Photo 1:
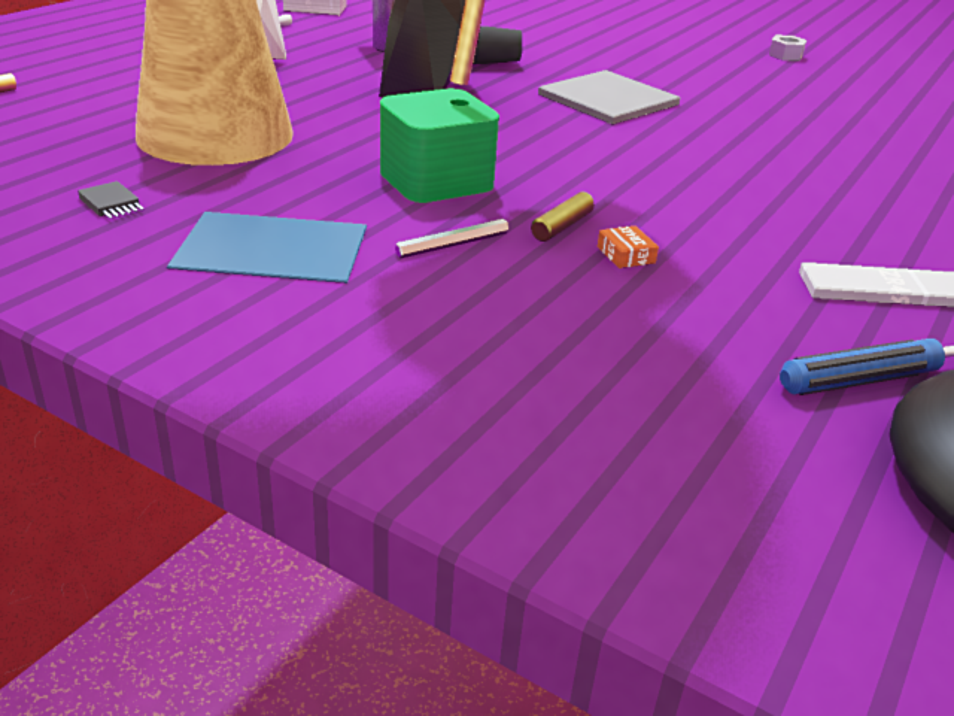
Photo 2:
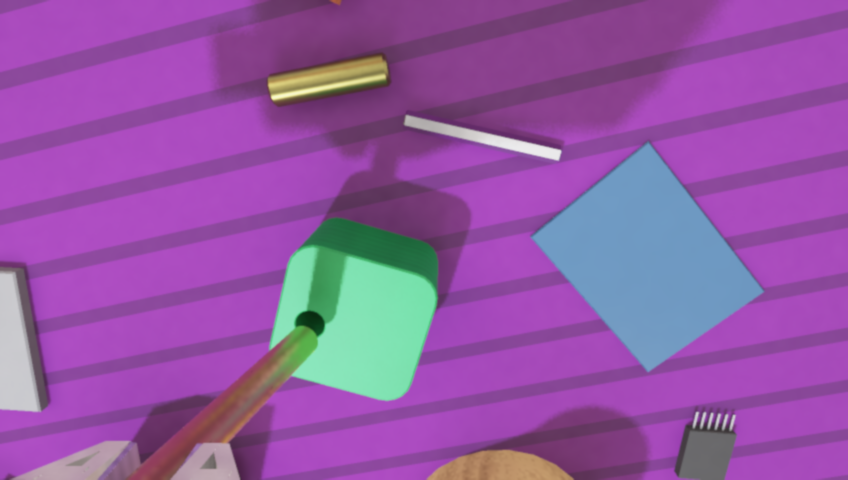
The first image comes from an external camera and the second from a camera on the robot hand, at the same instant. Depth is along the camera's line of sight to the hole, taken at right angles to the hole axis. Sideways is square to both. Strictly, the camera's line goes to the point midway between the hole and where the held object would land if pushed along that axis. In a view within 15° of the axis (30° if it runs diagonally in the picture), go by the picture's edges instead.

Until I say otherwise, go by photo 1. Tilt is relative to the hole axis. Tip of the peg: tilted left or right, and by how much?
Left by 8.7°

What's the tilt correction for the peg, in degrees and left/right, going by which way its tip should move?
8.7° right

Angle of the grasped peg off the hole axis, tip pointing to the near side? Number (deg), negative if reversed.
7.6

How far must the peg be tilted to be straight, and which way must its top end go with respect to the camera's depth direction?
7.6 degrees, top end toward the camera

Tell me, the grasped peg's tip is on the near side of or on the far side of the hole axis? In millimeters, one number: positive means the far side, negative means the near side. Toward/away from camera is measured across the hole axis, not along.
-0.3
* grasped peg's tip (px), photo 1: (459, 82)
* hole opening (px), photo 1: (459, 102)
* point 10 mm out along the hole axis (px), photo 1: (460, 78)
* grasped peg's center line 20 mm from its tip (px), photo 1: (469, 32)
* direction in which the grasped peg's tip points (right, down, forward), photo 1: [-0.21, 0.87, 0.44]
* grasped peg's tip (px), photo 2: (304, 340)
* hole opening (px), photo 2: (309, 324)
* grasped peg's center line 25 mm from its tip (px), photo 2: (250, 391)
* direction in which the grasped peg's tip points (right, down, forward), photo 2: [0.24, -0.26, 0.94]
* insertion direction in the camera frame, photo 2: [0.04, -0.28, 0.96]
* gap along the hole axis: 8.7 mm
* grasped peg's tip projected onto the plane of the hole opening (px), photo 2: (312, 325)
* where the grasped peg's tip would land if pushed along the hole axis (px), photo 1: (458, 102)
